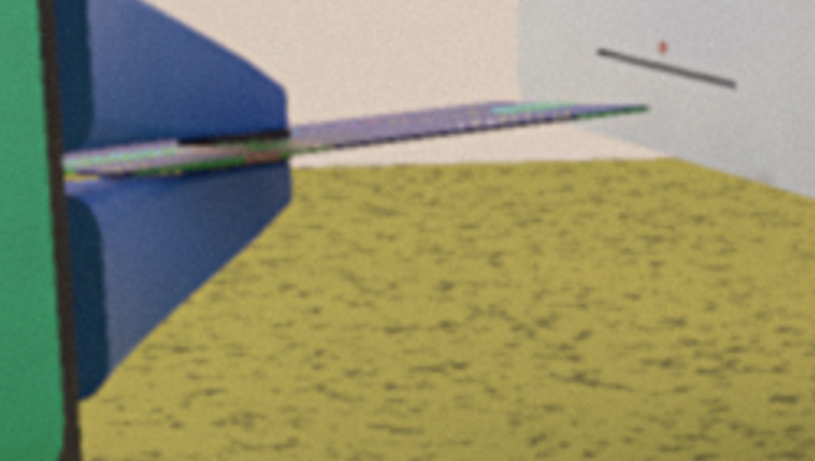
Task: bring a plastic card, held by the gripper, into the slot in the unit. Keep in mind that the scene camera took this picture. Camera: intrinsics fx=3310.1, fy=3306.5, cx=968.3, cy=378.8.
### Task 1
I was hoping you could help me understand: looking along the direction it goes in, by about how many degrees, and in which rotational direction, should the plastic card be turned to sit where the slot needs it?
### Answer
5° clockwise
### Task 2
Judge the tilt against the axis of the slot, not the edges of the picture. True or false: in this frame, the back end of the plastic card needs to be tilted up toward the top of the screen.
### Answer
True
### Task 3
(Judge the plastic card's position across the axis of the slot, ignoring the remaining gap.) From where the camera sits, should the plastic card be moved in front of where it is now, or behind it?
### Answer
behind
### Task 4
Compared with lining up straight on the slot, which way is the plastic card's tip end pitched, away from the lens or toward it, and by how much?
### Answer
Away from the lens, 5°
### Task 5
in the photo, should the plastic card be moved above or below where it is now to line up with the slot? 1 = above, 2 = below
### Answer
1
